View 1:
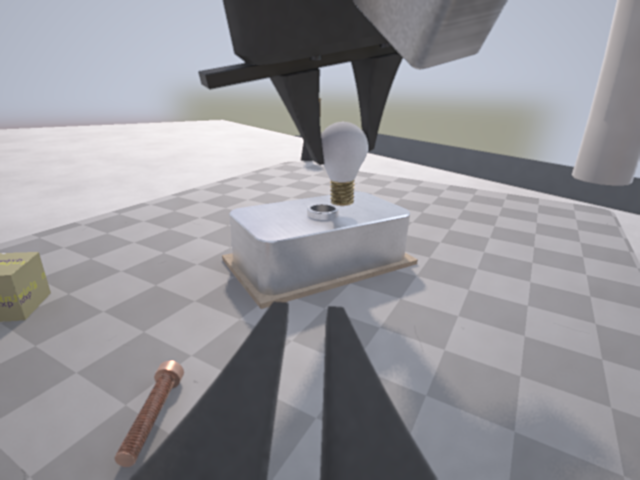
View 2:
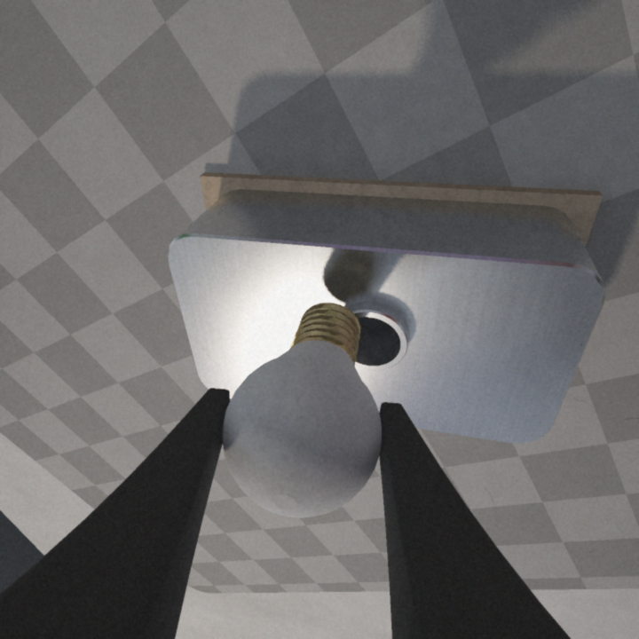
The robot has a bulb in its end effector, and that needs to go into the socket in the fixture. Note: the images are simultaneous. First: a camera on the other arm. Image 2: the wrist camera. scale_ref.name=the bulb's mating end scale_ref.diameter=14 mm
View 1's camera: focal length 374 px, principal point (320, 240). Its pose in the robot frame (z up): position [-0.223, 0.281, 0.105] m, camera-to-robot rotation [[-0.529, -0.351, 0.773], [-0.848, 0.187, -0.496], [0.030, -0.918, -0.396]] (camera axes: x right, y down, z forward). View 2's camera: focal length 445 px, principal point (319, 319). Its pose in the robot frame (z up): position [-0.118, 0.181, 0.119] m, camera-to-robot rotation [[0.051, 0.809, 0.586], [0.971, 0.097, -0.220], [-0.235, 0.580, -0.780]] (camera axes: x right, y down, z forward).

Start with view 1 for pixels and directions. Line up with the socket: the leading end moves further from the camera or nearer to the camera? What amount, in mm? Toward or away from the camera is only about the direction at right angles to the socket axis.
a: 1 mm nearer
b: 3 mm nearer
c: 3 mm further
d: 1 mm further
d
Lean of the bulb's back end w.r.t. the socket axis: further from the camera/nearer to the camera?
Nearer
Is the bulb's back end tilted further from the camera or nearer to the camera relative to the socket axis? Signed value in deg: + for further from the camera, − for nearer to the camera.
-2
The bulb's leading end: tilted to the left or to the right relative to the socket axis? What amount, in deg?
3° right
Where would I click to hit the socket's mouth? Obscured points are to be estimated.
(323, 208)
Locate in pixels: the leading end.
(342, 202)
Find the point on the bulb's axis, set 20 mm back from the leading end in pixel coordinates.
(342, 167)
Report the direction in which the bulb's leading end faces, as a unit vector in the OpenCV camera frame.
[0.02, 0.90, 0.43]
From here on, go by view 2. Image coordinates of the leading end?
(330, 326)
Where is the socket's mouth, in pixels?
(369, 342)
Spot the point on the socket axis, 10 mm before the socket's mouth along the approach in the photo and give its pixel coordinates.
(362, 370)
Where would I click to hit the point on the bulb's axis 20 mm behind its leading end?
(313, 388)
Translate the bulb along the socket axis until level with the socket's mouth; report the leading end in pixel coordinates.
(334, 315)
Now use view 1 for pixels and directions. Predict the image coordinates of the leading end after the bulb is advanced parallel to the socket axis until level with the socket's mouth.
(341, 209)
